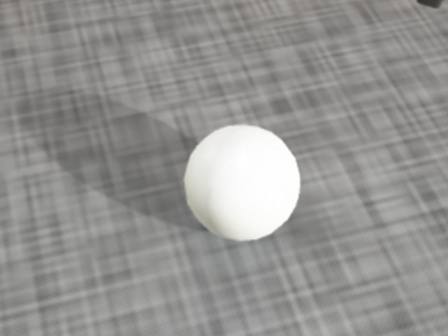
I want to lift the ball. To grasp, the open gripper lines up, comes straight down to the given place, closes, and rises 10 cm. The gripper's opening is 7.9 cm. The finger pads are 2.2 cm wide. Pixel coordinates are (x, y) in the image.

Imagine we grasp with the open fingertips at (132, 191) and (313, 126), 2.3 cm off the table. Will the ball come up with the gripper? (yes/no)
yes
